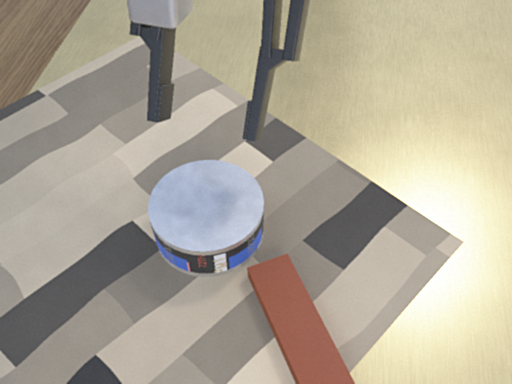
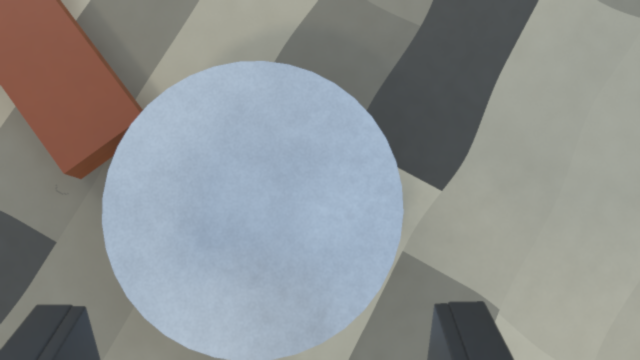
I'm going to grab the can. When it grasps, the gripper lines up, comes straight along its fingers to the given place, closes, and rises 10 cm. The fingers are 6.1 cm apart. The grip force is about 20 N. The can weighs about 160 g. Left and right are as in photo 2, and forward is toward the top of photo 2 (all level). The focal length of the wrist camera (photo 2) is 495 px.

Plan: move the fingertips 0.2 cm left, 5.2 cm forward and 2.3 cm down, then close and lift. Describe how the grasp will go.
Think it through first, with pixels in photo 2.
Open fingertips: [145, 116] and [392, 114]
Their height above the table: 5.5 cm
Way in: clear.
Between the pads: nothing. They close 1.7 cm short of it.
Answer: The fingers miss it, and close on air.

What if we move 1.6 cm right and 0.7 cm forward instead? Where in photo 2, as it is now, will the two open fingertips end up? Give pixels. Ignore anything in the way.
[188, 313] and [511, 310]

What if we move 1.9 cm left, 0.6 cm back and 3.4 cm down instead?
[79, 349] and [321, 347]
